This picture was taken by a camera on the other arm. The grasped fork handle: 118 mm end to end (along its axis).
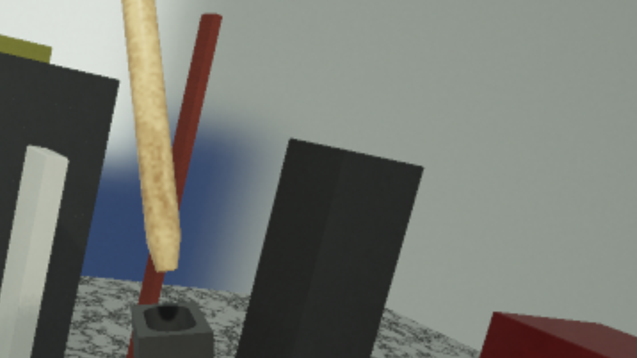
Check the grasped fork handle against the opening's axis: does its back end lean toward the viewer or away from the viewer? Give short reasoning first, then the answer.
If it were straight, the grasped fork handle would be seen about 78° from end-on
It's seen about 91° from end-on
Its back end leans 91 - 78 = 13° away from the viewer, so its leading end points toward the viewer
Final answer: away
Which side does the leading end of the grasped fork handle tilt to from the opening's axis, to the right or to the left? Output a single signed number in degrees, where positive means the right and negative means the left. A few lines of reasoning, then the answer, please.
Leading end at [166, 270]
20 mm back along its center line: [149, 111]
If it were straight, that would be at [158, 106]
The difference has a component of 9.2 px to the left
At about 8.18 px/mm, that's 9.2 / 8.18 = 1.1 mm
Its back end leans asin(1.1 / 20) = 3° that way, so its leading end points to the right
Final answer: +3
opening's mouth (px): [169, 317]
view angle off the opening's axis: 75°
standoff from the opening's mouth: 6.1 mm
